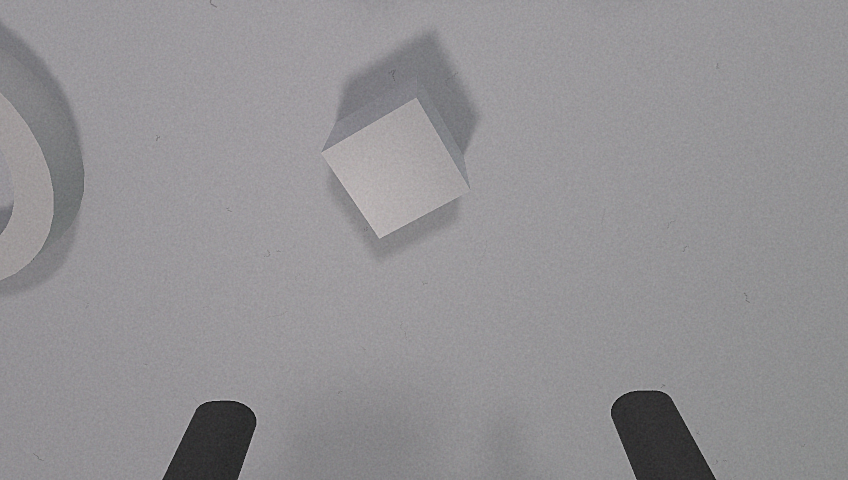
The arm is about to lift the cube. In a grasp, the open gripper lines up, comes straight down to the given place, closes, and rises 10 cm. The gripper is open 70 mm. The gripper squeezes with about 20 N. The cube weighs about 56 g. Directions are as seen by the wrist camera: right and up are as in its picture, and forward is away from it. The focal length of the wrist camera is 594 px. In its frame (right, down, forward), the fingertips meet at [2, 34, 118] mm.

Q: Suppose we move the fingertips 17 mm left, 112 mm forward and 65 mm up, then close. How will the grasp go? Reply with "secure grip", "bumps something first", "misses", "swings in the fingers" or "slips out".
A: secure grip

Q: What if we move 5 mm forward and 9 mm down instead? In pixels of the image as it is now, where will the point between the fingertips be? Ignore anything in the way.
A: [432, 449]

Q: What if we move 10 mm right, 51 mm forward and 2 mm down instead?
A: [465, 365]

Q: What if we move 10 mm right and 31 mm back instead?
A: [503, 471]

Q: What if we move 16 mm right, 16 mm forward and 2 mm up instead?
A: [502, 383]

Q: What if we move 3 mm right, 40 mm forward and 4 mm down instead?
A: [441, 384]

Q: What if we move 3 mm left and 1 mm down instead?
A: [420, 414]
